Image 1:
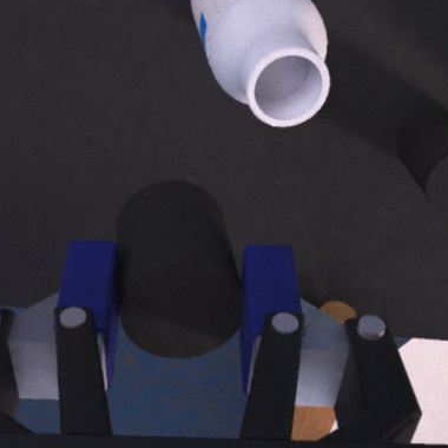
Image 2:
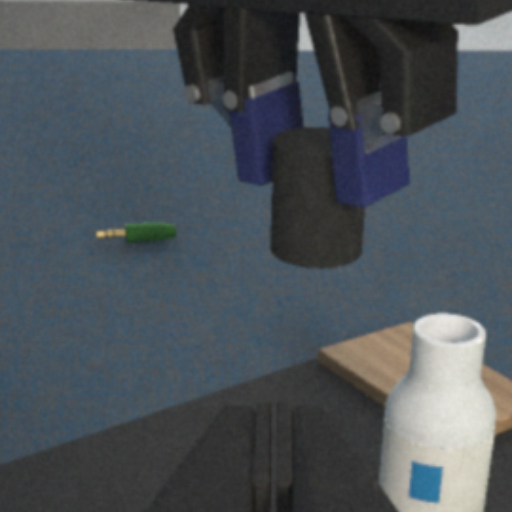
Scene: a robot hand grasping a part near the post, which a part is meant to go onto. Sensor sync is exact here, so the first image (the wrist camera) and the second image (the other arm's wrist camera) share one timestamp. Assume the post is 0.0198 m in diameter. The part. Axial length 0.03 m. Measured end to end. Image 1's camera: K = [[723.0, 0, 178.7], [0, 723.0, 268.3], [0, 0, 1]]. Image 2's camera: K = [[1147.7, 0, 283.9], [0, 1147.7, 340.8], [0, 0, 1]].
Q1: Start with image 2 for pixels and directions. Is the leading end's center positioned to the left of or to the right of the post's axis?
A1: Left
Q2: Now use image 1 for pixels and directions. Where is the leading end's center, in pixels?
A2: [170, 226]
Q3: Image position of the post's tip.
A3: [288, 88]
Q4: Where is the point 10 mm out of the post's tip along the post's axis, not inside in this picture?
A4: [297, 106]
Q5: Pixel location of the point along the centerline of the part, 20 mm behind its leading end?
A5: [178, 280]
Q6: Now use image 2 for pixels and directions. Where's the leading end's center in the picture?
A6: [315, 250]
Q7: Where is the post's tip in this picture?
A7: [449, 329]
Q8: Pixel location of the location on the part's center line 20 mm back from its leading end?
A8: [319, 179]
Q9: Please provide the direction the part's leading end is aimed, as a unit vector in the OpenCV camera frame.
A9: [-0.03, 0.89, 0.46]
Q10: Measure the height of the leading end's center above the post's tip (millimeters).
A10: 20.9 mm
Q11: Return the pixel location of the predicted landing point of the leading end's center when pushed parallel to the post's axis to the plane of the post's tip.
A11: [312, 320]
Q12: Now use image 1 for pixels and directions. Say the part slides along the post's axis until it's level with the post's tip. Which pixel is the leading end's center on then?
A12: [163, 180]
